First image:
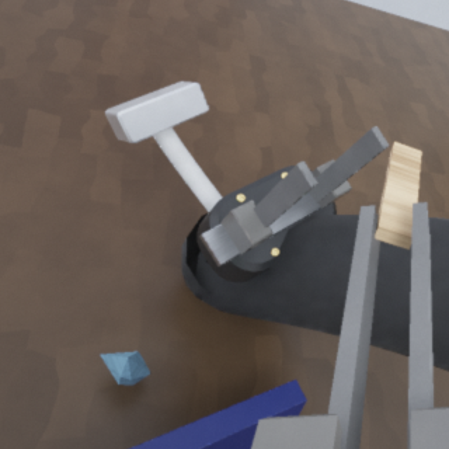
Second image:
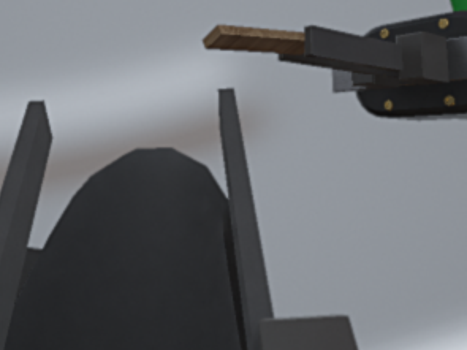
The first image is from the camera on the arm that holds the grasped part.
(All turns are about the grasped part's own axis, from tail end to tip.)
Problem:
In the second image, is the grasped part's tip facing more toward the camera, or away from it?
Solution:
Toward
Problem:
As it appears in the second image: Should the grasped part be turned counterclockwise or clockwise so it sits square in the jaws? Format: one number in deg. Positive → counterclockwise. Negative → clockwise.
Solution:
-25
